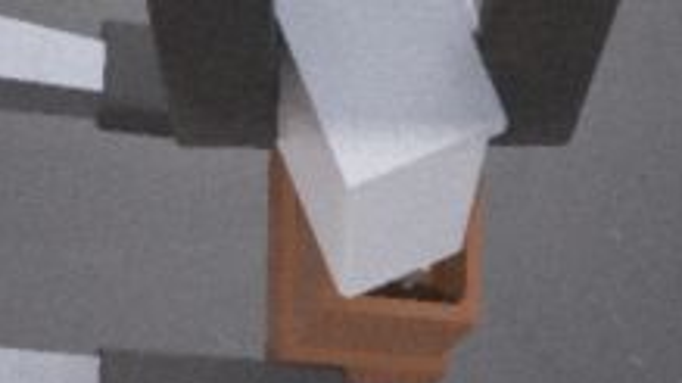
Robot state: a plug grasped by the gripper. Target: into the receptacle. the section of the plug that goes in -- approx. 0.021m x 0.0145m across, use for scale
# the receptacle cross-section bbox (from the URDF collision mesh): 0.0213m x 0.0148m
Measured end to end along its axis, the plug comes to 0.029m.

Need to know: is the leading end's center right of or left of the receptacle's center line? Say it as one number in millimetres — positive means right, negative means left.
-5.6
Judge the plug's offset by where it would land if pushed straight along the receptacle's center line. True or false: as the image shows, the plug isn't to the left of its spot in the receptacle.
False
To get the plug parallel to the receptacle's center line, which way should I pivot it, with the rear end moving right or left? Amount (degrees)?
15 degrees right
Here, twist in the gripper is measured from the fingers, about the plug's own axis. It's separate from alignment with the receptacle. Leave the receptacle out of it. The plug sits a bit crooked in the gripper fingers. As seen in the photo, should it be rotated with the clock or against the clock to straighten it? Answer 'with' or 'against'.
with
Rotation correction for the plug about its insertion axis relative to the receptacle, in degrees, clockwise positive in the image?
+23
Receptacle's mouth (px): (405, 204)
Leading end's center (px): (367, 186)
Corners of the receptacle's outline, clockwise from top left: (343, 100), (469, 116), (466, 306), (339, 293)
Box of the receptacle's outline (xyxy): [339, 100, 469, 306]
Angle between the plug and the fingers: 0 degrees
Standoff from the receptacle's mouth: 3.9 mm
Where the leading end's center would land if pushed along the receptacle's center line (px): (357, 201)
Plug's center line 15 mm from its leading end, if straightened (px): (412, 122)
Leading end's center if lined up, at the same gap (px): (416, 189)
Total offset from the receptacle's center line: 5.6 mm
